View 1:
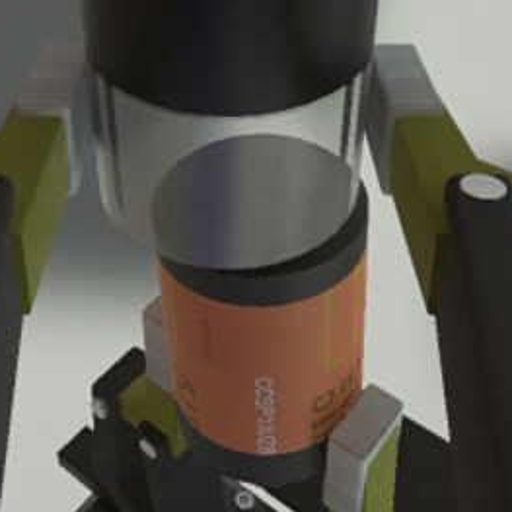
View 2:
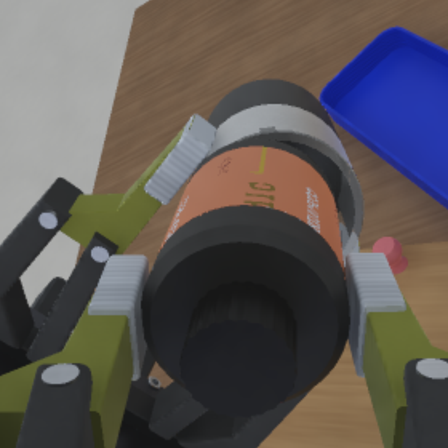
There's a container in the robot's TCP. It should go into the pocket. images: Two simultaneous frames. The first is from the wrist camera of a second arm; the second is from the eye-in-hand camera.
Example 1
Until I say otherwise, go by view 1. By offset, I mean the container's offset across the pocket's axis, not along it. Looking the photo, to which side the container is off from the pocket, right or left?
Right
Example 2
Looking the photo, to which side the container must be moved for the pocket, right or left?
Left
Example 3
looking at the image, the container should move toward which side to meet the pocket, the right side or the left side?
the left side
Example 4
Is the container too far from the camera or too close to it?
Too close to the camera, by 0.8 mm.
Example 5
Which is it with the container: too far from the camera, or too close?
Too close to the camera, 0.8 mm.
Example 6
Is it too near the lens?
Yes
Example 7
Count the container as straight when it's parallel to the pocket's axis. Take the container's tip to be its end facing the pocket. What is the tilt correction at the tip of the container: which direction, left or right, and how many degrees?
Right, 3°
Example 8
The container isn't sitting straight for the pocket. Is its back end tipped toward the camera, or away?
Toward
